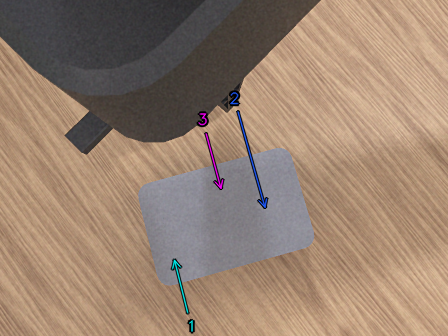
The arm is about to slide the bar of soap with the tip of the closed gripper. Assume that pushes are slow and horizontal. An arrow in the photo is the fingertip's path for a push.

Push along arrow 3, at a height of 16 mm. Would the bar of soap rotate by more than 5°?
No.
